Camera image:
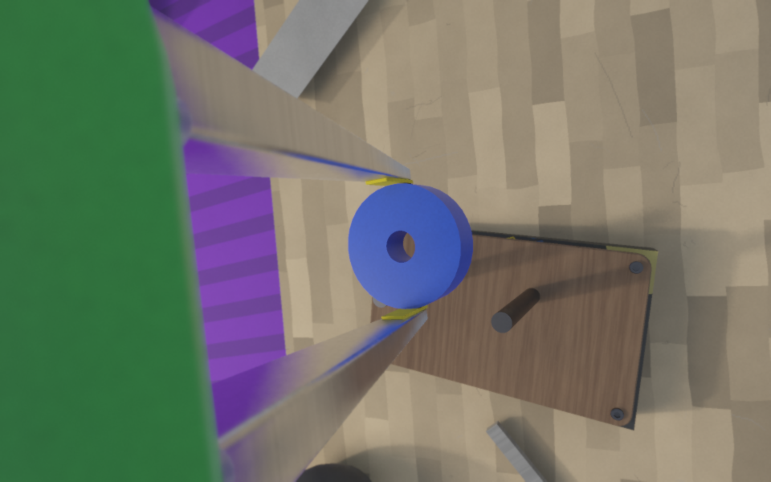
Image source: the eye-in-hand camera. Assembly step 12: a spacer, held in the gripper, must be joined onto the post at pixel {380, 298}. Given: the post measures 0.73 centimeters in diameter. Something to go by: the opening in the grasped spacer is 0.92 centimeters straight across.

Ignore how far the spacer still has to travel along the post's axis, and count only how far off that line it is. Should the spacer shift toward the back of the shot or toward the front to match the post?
Toward the back
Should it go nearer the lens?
No
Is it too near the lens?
Yes
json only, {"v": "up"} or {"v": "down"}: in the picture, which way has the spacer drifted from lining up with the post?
{"v": "up"}
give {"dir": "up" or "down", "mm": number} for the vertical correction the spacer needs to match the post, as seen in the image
{"dir": "down", "mm": 14.5}
